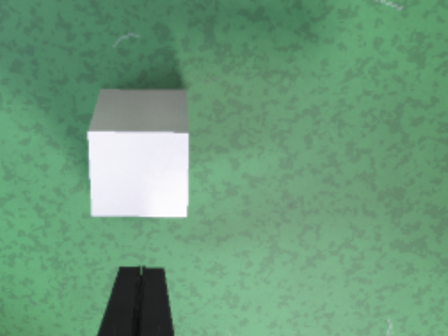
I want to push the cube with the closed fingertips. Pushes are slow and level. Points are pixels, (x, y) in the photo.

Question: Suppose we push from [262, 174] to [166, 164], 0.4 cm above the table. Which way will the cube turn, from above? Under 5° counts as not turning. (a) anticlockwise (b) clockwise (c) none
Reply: b
